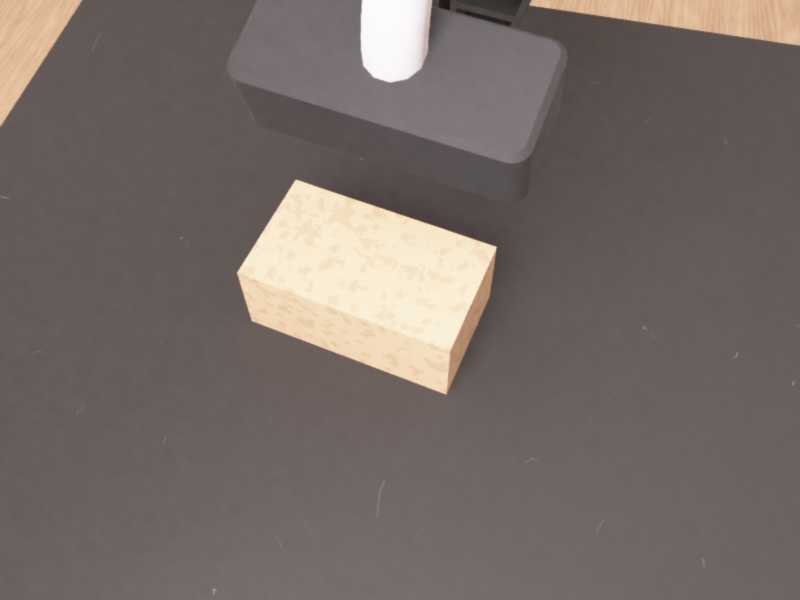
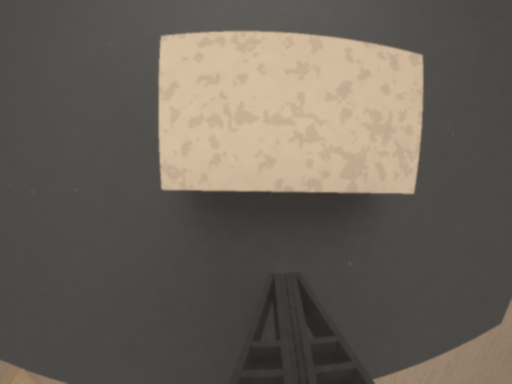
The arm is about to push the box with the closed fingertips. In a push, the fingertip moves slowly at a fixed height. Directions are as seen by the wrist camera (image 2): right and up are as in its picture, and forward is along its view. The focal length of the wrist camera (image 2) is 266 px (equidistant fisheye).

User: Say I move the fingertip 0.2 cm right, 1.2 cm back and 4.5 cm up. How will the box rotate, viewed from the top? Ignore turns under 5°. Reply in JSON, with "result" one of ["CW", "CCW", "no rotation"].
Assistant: {"result": "no rotation"}

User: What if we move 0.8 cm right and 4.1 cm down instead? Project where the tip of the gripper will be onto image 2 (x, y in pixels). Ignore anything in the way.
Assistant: (299, 376)

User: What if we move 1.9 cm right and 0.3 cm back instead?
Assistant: (340, 285)
